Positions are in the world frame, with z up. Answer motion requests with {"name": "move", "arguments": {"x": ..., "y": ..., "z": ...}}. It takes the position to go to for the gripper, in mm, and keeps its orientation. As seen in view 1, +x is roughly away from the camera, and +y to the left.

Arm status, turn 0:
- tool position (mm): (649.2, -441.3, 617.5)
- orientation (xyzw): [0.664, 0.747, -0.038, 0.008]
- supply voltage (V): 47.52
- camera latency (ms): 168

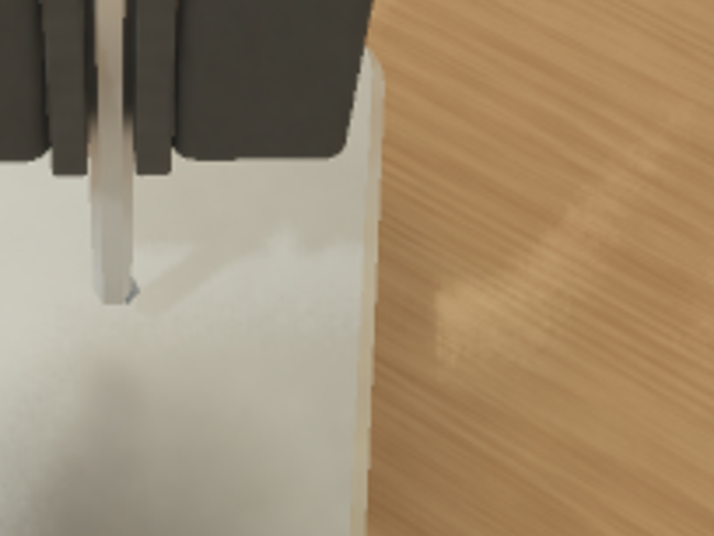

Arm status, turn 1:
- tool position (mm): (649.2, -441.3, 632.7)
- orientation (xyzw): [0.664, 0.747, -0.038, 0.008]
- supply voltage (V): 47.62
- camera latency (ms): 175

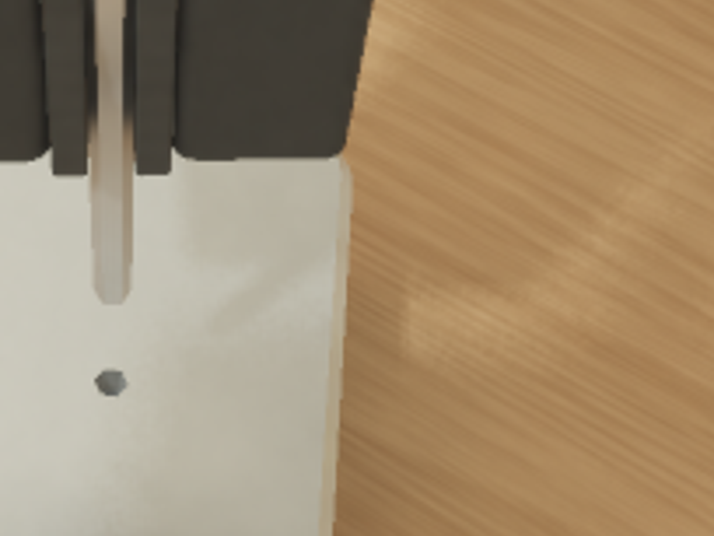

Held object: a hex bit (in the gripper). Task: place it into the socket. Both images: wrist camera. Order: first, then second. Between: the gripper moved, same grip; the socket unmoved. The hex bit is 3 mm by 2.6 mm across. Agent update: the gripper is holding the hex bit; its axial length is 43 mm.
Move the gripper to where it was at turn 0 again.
{"name": "move", "arguments": {"x": 649.2, "y": -441.3, "z": 617.5}}
